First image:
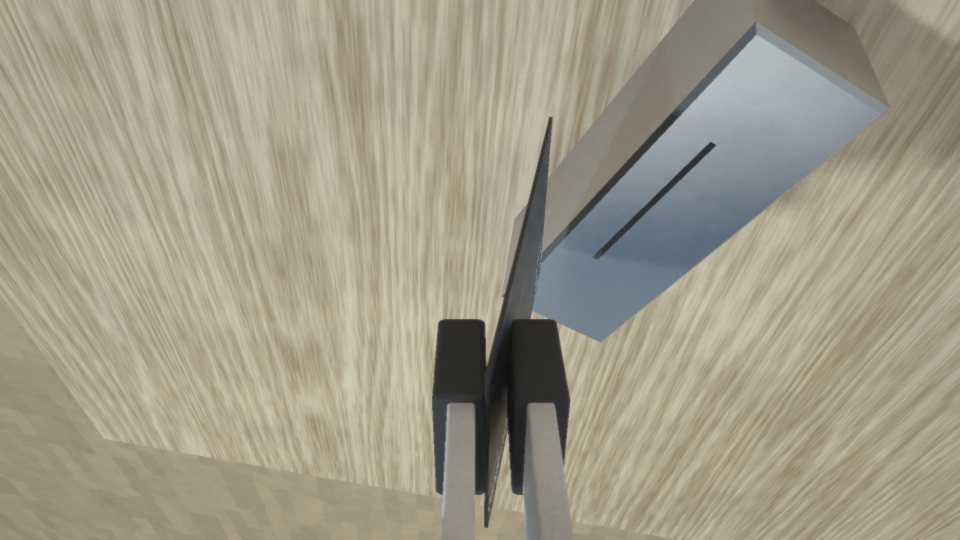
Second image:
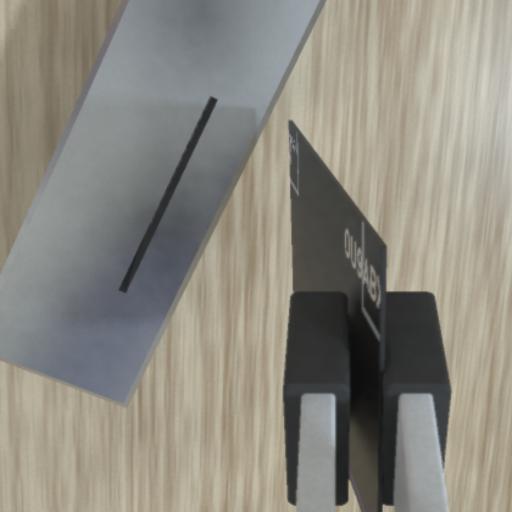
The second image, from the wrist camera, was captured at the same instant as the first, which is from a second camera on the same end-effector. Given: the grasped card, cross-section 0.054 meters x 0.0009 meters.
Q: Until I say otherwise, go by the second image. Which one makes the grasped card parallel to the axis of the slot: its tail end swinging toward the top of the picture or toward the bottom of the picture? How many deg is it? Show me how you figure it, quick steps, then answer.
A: Tip at (292, 227)
50 mm back along its center line: (333, 312)
If it were straight, that would be at (319, 293)
The difference has a component of 20.4 px toward the bottom of the picture
At about 4.93 px/mm, that's 20.4 / 4.93 = 4.1 mm
Its tail end leans asin(4.1 / 50) = 5° that way, so its tip points toward the top of the picture
=> up, 5°
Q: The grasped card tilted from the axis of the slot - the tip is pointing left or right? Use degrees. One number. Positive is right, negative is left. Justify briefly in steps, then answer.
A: Tip at (292, 227)
50 mm back along its center line: (333, 312)
If it were straight, that would be at (319, 293)
The difference has a component of 14.2 px right
At about 5.18 px/mm, that's 14.2 / 5.18 = 2.7 mm
Its tail end leans asin(2.7 / 50) = 3° that way, so its tip points left
=> -3
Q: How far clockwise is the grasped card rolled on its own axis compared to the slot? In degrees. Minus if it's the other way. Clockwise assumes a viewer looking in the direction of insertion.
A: -29
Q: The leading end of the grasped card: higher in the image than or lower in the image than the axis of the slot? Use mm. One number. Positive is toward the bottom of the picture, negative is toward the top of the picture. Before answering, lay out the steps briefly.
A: Tip at (292, 227), slot at (167, 196)
Gap along the axis ≈ 9.7 mm
Pushed straight in, it lands at (289, 218)
Its miss has a component of 25.4 px toward the bottom of the picture
Scale that way ≈ 3.82 px/mm
Offset = 25.4 / 3.82 = 6.6 mm
=> 6.6
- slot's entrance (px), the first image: (648, 206)
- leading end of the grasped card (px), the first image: (544, 200)
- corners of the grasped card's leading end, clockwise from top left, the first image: (549, 121), (552, 121), (540, 267), (537, 267)
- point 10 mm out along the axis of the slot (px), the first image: (649, 229)
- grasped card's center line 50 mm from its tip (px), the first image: (516, 328)
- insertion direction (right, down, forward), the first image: [0.15, -0.73, 0.66]
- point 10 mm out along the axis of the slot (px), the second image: (165, 205)
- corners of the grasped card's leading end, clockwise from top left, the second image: (288, 125), (292, 125), (296, 320), (293, 320)
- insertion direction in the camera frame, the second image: [-0.15, -0.26, 0.95]
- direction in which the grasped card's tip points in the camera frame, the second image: [-0.20, -0.34, 0.92]
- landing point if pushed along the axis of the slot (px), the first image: (547, 179)
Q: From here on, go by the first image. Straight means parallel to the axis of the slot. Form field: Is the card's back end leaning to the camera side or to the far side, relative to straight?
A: The back end leans 5° to the camera side.
